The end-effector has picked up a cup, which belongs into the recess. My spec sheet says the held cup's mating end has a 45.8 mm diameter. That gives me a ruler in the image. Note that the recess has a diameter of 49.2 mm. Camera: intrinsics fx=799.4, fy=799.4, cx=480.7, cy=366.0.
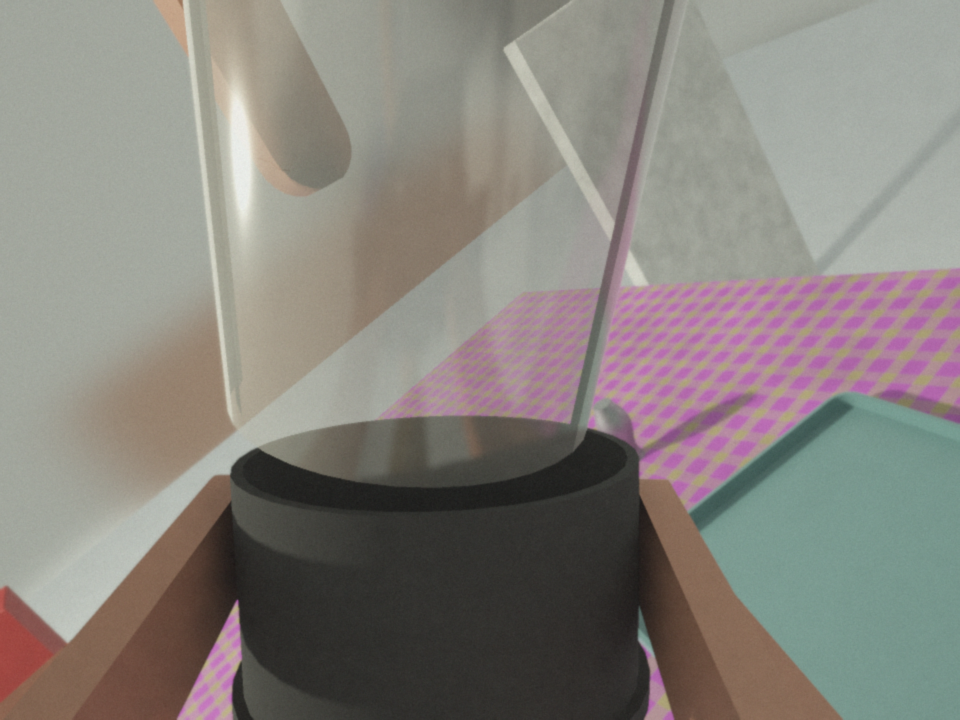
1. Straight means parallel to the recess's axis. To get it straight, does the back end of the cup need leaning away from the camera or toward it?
Away from the camera
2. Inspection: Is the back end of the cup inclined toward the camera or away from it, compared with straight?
The back end is inclined 13° toward the camera.
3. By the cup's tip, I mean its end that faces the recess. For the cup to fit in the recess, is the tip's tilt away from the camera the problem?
Yes
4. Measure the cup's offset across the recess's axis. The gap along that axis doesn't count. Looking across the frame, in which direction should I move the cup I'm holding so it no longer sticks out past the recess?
To the right.
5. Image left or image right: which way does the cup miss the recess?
Image left
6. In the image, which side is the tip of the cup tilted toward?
Left
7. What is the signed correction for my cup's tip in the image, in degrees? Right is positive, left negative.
5°
